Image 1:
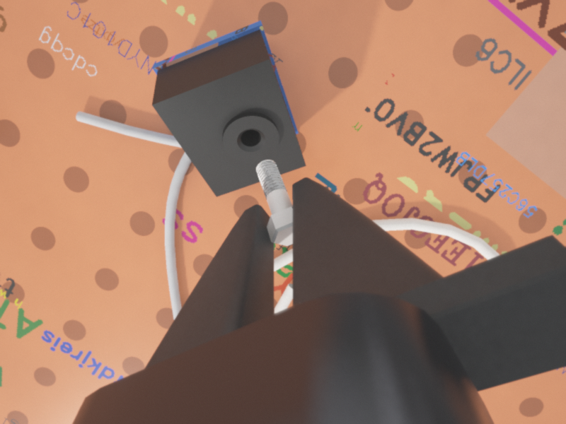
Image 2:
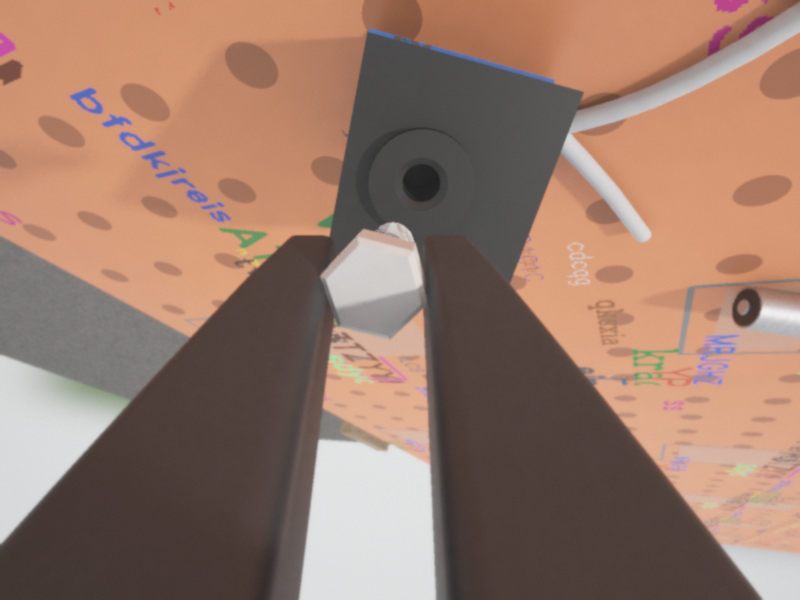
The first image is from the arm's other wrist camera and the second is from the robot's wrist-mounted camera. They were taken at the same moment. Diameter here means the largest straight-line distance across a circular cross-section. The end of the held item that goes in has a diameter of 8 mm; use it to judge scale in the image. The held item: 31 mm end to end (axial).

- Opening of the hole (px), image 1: (251, 140)
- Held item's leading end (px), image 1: (265, 166)
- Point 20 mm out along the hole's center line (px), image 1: (256, 170)
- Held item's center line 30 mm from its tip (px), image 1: (290, 231)
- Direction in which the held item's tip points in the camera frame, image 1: [-0.30, -0.78, 0.55]
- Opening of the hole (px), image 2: (421, 185)
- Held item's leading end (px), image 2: (392, 242)
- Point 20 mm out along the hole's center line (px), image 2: (425, 210)
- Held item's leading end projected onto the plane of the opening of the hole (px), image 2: (394, 203)
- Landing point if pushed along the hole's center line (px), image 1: (257, 126)
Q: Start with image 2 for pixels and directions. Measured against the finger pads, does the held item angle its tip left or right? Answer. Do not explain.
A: Right
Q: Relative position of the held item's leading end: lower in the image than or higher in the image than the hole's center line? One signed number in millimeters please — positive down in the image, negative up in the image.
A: 4.4
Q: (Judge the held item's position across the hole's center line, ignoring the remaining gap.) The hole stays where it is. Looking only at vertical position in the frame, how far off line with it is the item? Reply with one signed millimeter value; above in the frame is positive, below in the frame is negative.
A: -4.4 mm
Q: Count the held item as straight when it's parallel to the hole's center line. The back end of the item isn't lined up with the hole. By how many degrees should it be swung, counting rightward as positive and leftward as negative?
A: +3.7°
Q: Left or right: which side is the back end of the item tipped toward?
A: Left
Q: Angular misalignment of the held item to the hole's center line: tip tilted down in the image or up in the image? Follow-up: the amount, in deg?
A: Down, 9.0°
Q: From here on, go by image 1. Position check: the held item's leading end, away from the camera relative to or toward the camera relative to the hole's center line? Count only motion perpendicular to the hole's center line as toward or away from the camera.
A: Toward
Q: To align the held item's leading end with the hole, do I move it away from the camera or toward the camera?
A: Away
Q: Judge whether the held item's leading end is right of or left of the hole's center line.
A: Right
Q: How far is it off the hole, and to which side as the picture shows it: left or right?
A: 3.9 mm to the right
